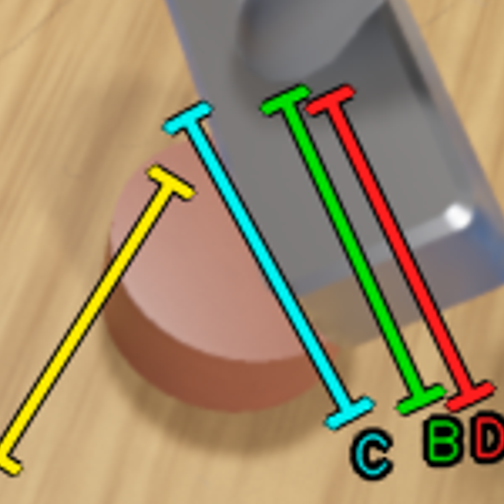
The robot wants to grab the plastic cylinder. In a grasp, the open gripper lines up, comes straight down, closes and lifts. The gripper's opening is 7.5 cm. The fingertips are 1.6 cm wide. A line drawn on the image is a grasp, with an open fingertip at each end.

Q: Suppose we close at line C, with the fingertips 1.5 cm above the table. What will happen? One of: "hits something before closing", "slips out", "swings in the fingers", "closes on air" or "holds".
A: holds
